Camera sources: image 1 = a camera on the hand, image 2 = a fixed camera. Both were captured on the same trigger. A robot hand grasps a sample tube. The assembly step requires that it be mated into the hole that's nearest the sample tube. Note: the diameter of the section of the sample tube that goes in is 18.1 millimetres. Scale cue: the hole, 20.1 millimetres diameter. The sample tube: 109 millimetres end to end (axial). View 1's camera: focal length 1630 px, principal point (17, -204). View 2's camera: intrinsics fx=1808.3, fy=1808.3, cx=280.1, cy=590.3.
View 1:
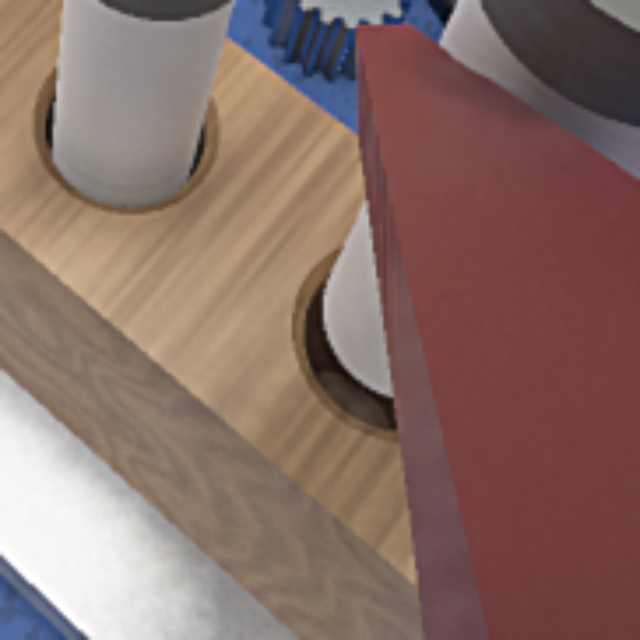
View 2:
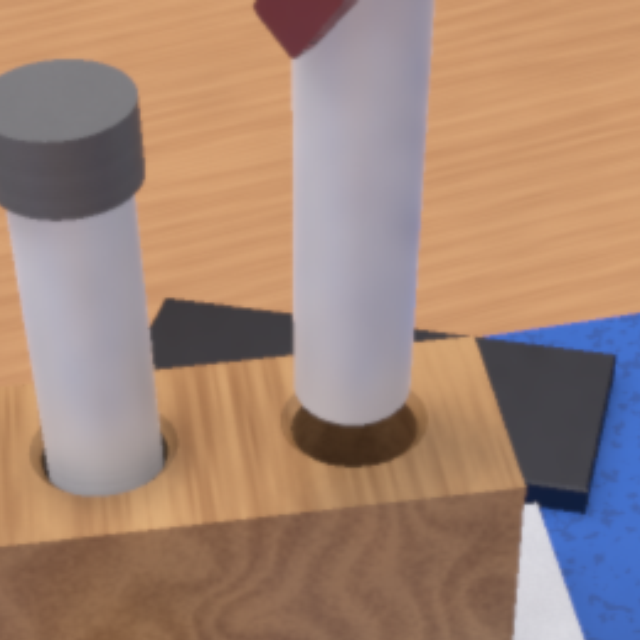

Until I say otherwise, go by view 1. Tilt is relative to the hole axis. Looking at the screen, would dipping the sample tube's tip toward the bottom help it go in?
Yes
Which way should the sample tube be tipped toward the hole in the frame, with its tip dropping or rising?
dropping
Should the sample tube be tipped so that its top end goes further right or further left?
right
